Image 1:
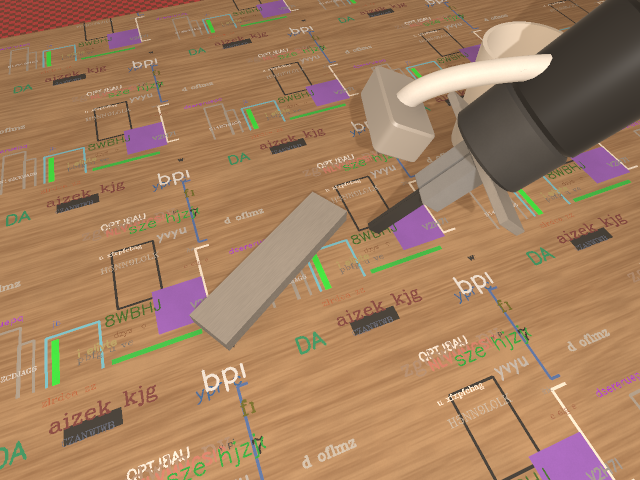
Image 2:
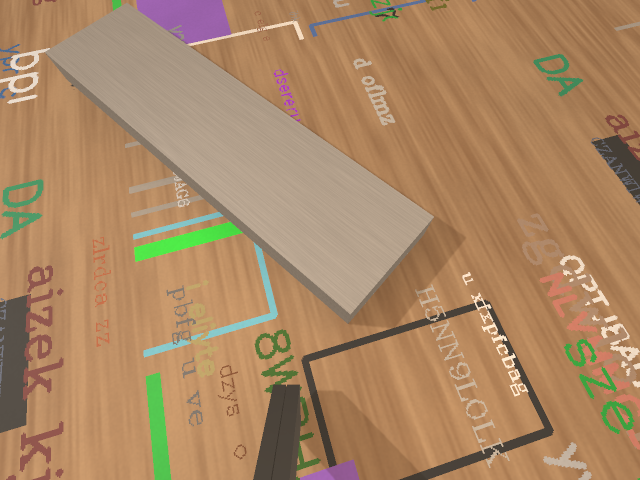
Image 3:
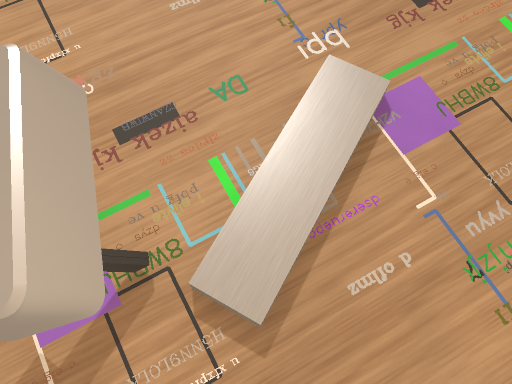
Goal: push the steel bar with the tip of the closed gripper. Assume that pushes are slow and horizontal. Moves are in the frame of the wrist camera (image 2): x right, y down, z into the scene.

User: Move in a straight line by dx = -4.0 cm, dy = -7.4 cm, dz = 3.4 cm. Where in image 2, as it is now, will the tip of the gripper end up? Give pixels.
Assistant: (181, 141)

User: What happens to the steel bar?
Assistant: It slides along with almost no turn.

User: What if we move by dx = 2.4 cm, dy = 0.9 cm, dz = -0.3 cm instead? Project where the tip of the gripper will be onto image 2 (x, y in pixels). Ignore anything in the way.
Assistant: (388, 445)

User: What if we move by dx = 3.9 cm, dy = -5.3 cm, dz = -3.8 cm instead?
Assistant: (536, 151)

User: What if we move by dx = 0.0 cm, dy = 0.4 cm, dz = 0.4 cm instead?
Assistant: (289, 411)
